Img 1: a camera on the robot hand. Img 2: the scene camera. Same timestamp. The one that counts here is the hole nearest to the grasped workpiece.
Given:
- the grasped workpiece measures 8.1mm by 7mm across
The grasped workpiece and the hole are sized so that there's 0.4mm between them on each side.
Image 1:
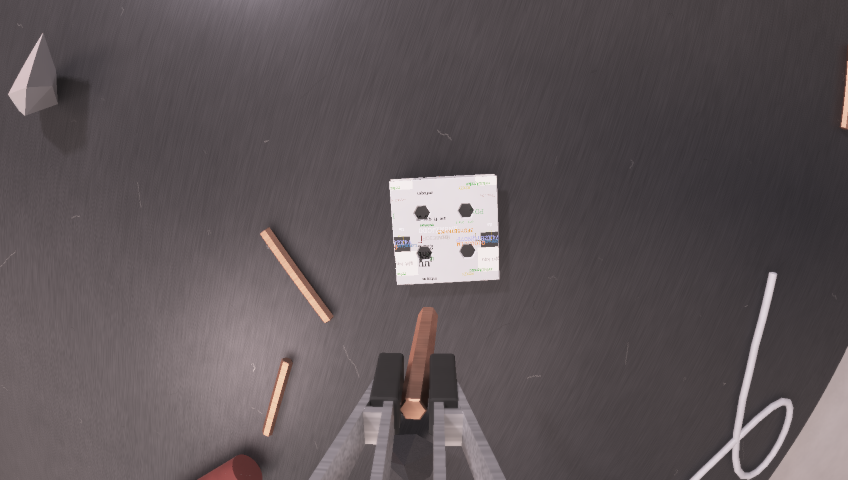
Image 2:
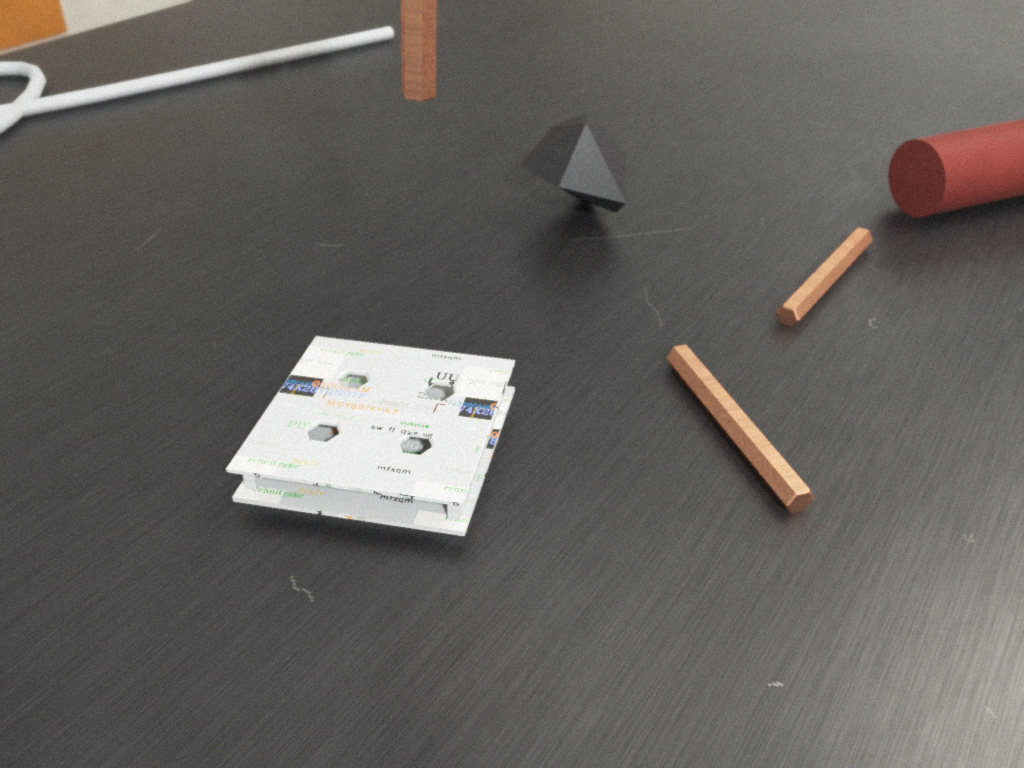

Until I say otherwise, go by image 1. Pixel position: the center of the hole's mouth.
(424, 253)
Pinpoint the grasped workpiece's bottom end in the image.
(428, 314)
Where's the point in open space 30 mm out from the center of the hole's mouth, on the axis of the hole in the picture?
(423, 269)
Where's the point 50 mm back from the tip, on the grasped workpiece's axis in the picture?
(418, 376)
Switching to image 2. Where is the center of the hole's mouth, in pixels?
(439, 389)
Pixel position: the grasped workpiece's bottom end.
(418, 96)
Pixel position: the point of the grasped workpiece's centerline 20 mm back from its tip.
(418, 6)
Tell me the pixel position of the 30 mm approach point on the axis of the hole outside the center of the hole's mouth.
(434, 294)
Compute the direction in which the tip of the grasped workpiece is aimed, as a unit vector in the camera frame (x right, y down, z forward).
[-0.06, 0.80, 0.59]
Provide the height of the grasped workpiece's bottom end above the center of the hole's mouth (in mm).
79.9 mm
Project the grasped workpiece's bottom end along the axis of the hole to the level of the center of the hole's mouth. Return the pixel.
(433, 379)
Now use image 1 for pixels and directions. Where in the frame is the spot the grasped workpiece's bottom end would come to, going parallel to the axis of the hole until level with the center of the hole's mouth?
(429, 260)
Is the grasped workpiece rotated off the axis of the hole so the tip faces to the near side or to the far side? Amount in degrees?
0°
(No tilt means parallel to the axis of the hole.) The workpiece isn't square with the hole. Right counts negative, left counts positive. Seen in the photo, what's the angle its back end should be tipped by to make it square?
-3°
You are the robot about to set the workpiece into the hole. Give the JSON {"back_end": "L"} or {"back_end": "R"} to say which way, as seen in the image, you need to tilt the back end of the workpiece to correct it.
{"back_end": "R"}
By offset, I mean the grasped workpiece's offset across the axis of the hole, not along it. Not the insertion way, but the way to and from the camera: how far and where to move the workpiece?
3.8 mm closer to the camera
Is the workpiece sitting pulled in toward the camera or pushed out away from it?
Pushed out away from the camera, 3.8 mm.
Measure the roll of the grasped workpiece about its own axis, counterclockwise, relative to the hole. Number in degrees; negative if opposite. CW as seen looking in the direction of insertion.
-4
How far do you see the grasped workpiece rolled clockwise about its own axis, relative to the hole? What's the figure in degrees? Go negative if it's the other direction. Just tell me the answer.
4
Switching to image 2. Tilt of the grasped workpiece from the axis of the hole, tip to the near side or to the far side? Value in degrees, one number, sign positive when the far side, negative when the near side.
1
